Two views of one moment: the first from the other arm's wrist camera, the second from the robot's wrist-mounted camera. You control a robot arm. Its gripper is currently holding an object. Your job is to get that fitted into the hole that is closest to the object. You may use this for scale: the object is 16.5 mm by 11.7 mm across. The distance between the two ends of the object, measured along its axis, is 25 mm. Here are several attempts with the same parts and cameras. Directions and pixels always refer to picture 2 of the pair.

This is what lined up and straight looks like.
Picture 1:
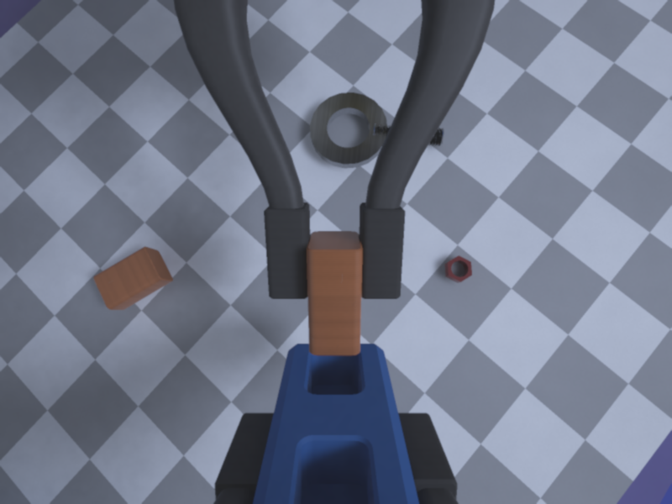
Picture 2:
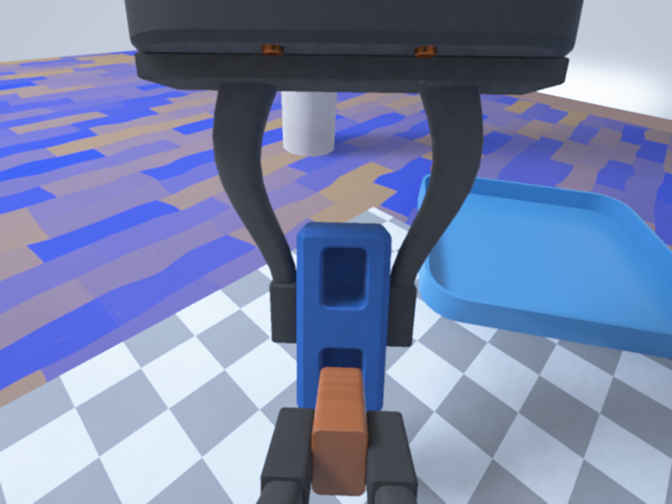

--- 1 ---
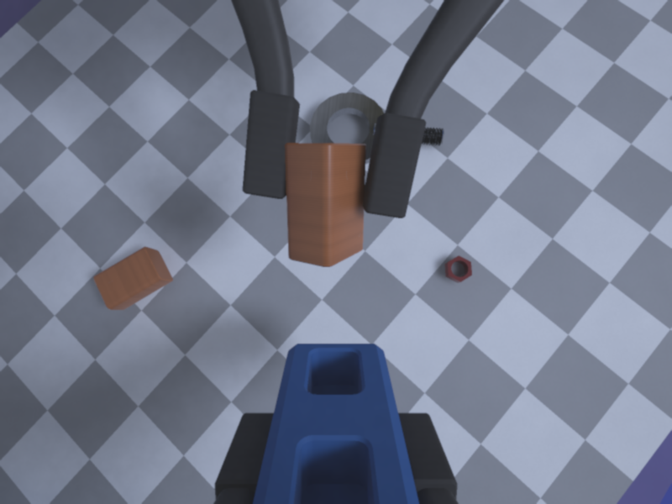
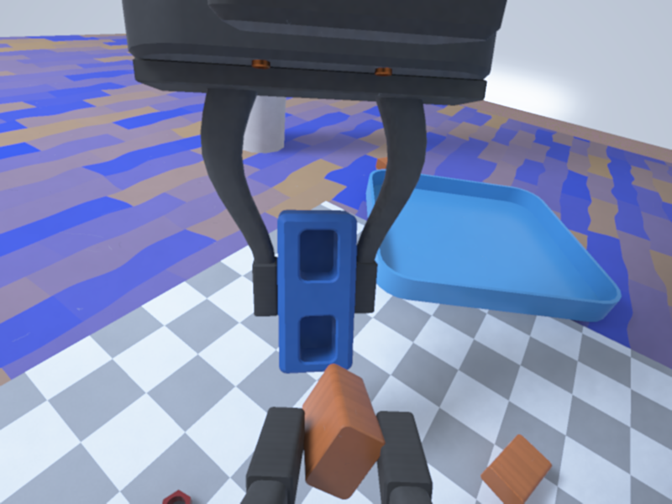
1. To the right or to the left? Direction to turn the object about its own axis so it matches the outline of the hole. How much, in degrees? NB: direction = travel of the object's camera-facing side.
Left, 32°

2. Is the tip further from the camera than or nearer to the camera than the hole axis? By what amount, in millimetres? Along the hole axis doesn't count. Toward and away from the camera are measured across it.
Further, 2 mm

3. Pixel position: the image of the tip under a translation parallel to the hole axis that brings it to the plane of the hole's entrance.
[322, 344]

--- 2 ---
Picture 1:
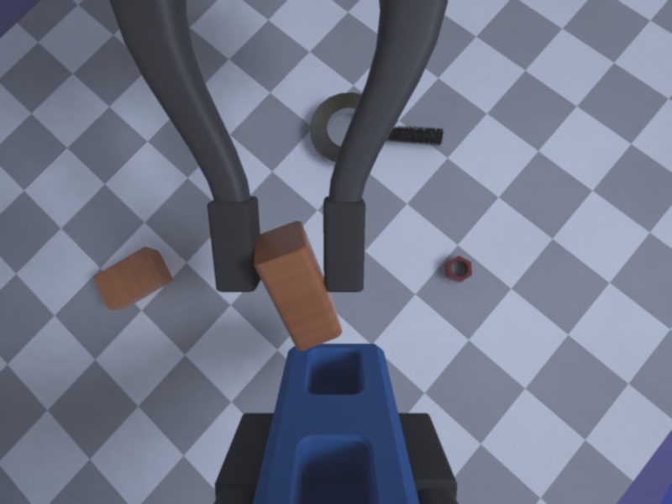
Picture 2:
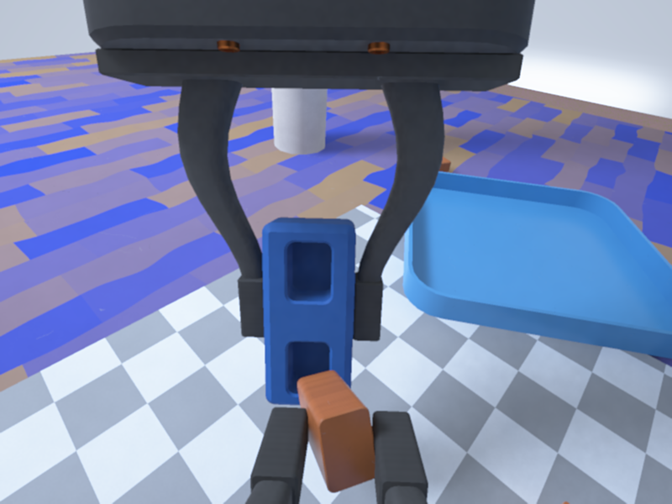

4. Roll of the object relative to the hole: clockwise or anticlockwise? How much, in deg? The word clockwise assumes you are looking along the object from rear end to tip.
Anticlockwise, 8°

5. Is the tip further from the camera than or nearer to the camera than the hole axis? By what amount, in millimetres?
Further, 3 mm

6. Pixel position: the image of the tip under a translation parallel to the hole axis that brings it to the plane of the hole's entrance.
[323, 380]

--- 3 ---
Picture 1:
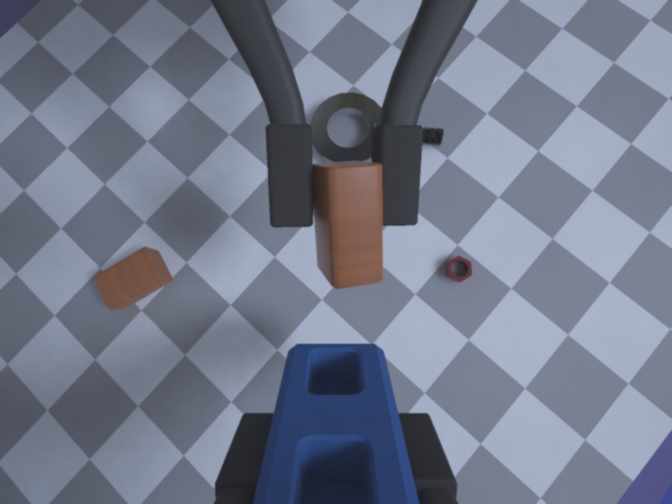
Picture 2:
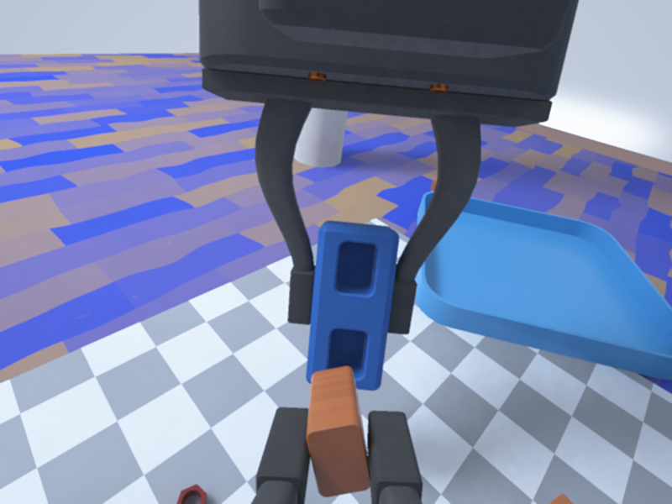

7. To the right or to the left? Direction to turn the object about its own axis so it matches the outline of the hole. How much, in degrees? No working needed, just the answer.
Right, 16°

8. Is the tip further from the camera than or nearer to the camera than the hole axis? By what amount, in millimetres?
0 mm

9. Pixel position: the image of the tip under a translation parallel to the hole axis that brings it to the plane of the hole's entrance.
[338, 354]

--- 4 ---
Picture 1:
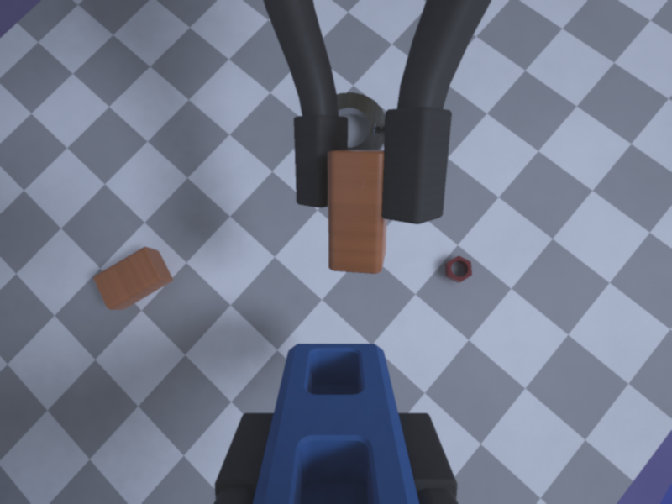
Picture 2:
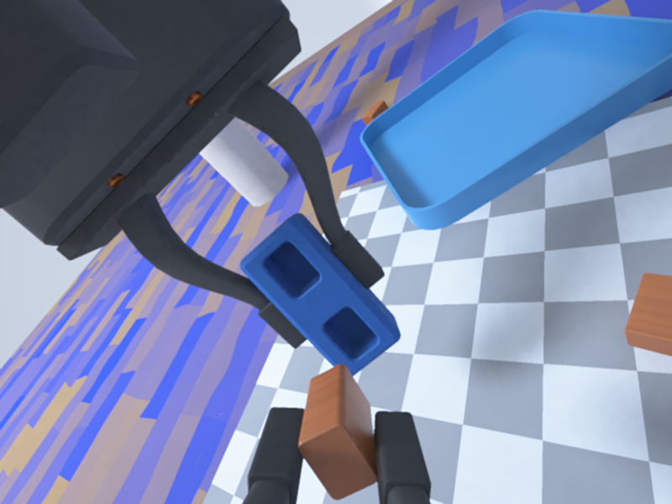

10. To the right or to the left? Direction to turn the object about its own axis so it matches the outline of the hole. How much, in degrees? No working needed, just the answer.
Left, 11°

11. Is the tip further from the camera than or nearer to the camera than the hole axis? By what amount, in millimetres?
Further, 5 mm

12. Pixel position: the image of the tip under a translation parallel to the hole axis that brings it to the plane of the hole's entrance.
[341, 347]
